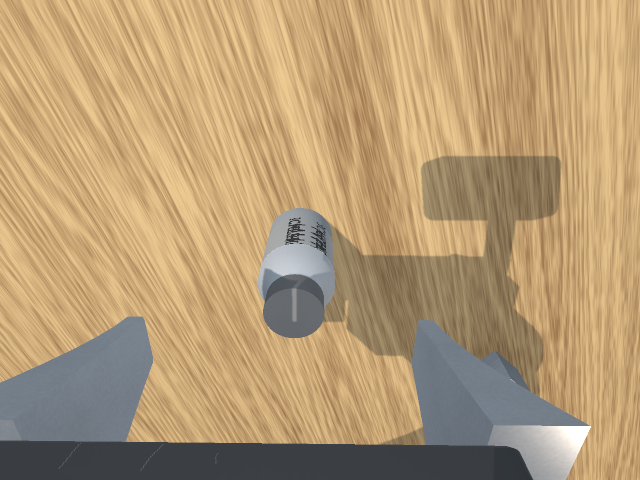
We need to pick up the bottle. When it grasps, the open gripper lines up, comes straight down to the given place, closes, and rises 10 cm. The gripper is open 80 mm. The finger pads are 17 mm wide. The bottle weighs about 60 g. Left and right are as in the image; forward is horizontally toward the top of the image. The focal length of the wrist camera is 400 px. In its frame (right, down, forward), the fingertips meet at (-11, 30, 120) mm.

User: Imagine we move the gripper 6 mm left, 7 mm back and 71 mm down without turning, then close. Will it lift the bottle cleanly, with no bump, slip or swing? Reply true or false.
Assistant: false
